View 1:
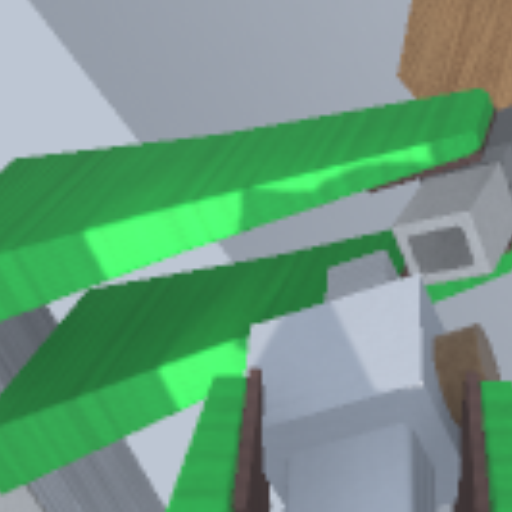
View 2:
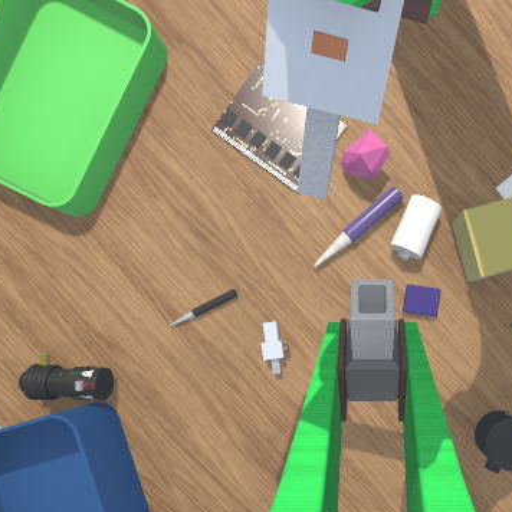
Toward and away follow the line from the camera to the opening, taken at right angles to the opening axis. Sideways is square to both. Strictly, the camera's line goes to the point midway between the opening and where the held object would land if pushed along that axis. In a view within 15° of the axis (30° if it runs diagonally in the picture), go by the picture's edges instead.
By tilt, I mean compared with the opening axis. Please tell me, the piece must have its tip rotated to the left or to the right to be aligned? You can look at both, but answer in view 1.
To the right.
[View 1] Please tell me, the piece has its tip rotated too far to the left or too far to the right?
Too far to the left.
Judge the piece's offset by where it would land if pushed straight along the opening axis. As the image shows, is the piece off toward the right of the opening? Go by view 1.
No
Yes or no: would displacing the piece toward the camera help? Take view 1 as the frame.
No
